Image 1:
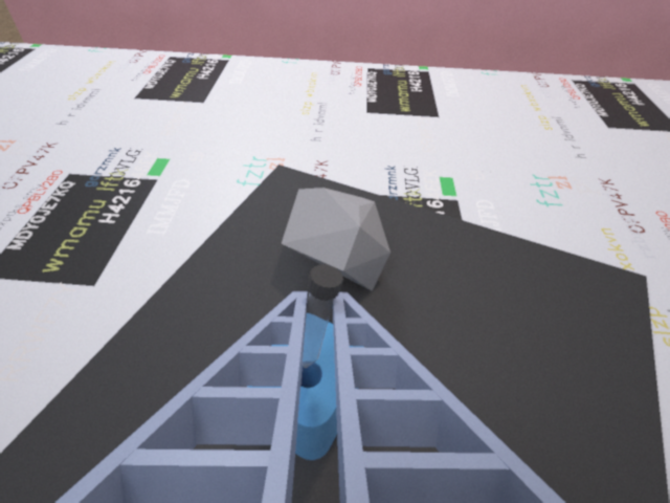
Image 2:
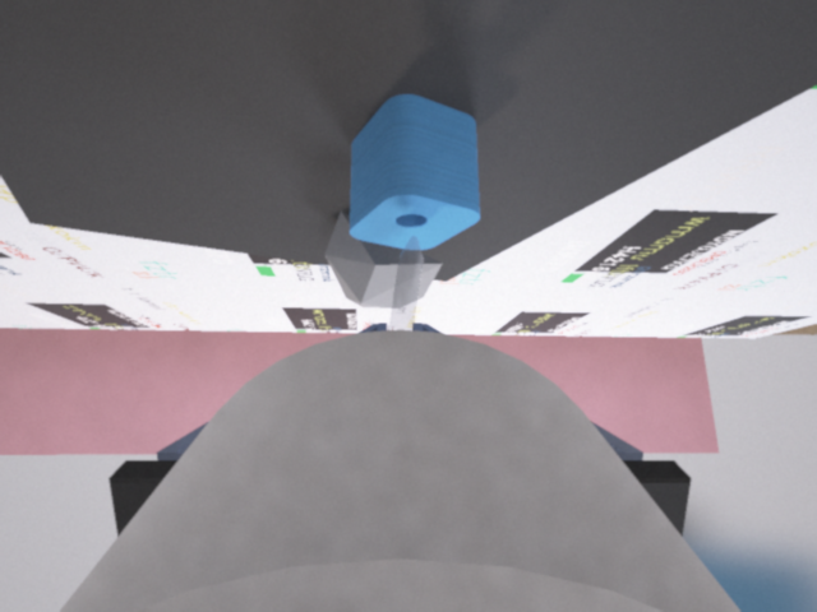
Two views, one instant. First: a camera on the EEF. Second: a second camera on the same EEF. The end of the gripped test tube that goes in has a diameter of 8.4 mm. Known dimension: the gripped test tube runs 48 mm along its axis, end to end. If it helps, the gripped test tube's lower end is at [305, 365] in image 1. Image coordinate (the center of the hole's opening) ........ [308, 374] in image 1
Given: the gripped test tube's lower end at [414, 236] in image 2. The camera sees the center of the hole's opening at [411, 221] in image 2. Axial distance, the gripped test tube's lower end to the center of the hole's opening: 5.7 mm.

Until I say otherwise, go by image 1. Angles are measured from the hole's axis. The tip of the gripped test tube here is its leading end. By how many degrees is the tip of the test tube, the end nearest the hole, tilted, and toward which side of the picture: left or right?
9° to the left

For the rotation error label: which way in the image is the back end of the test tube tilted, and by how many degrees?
Right, 9°

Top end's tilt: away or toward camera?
away

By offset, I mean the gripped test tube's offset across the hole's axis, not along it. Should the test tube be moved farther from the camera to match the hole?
No

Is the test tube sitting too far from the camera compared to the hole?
Yes

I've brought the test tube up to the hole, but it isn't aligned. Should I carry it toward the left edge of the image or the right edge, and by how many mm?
The right edge, 1 mm

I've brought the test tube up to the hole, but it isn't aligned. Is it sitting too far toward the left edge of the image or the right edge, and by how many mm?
The left edge, 1 mm

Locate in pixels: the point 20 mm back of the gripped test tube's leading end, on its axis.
[313, 332]

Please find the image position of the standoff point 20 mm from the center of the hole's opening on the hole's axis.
[307, 347]

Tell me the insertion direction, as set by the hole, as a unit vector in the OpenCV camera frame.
[-0.03, 0.69, 0.72]

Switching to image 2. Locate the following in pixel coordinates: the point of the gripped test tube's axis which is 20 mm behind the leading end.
[406, 292]

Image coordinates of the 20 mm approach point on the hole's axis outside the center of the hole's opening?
[411, 275]

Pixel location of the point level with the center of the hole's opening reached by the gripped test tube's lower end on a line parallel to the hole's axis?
[414, 221]

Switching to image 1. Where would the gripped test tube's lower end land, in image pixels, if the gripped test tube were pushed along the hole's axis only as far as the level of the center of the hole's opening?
[305, 372]
